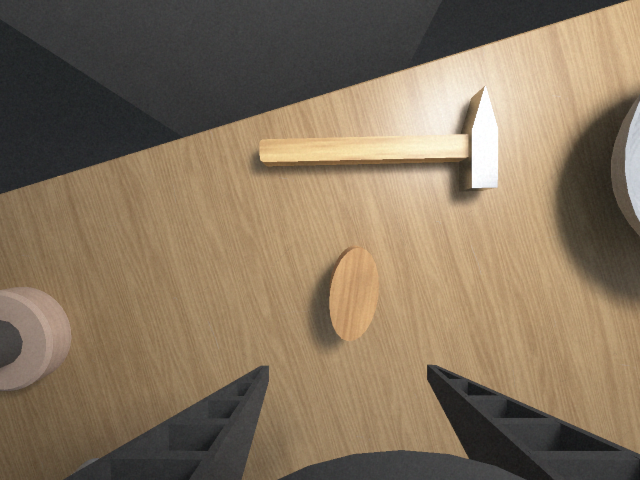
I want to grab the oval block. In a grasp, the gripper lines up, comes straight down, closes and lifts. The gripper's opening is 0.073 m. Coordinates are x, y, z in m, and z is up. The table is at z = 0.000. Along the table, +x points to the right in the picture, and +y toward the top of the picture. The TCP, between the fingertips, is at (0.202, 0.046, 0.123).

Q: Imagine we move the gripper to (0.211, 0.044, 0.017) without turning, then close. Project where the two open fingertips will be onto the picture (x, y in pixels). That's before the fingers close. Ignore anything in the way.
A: (305, 309) and (390, 308)

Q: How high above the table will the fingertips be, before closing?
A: 0.017 m

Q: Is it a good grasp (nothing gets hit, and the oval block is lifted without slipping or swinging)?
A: Yes
